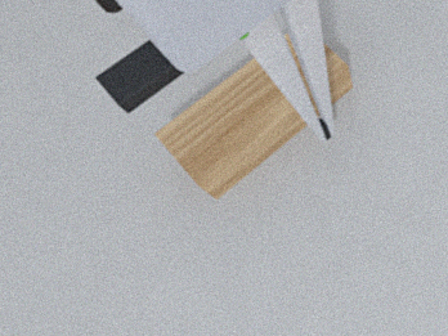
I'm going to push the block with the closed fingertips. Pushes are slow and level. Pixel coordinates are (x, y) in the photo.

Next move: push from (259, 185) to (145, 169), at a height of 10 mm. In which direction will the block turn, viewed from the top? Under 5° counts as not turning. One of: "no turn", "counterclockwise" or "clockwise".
clockwise
